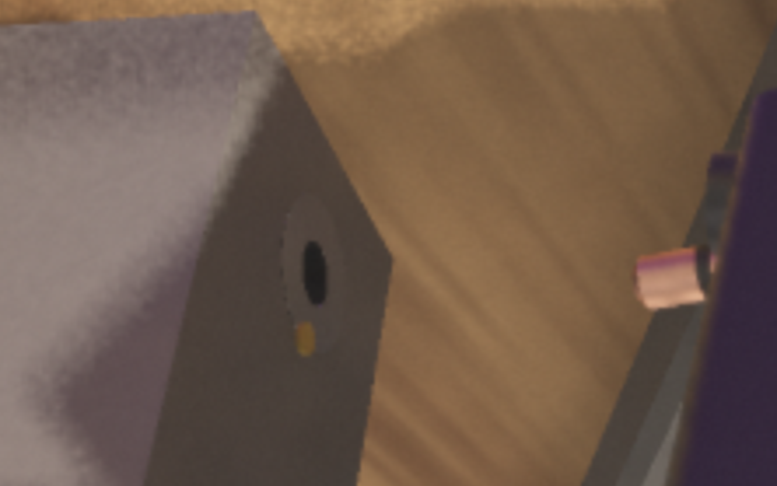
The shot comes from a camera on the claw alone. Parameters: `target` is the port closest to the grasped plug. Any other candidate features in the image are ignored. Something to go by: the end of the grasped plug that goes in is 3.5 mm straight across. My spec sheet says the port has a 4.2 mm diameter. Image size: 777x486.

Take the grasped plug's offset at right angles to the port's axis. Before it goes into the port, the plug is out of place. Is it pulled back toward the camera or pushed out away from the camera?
Pushed out
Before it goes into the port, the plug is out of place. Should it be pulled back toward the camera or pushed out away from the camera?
Pulled back
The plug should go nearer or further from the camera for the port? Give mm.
Nearer, 1 mm.
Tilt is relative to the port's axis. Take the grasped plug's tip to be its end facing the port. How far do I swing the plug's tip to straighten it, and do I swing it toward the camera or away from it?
6°, toward the camera
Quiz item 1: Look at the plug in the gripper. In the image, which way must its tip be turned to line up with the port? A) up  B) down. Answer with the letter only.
A
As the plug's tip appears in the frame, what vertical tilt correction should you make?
Tip tilted up
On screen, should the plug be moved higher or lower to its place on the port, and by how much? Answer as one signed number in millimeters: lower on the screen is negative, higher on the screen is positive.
+2 mm
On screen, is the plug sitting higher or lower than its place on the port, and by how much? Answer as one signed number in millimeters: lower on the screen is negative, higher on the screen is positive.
-2 mm
